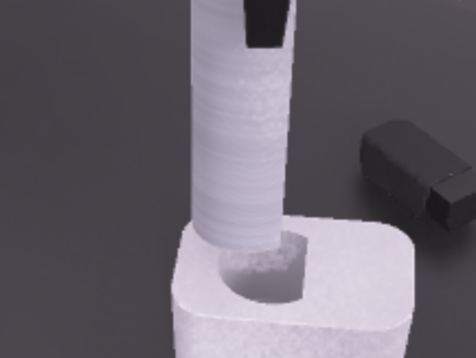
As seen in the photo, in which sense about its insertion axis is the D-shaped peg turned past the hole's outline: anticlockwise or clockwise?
anticlockwise

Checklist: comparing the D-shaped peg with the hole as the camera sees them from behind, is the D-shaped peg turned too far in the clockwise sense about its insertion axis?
No

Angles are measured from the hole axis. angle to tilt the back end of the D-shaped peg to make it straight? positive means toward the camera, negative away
+9°

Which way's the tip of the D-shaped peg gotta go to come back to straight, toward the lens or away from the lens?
Away

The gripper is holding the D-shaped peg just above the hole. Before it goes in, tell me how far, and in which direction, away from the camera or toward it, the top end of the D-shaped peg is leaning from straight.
9 degrees, away from the camera

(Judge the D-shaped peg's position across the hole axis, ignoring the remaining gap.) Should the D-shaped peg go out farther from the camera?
No

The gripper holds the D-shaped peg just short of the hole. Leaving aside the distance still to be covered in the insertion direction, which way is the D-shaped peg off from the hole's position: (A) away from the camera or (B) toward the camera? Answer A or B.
A

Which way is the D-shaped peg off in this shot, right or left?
It's off to the left.
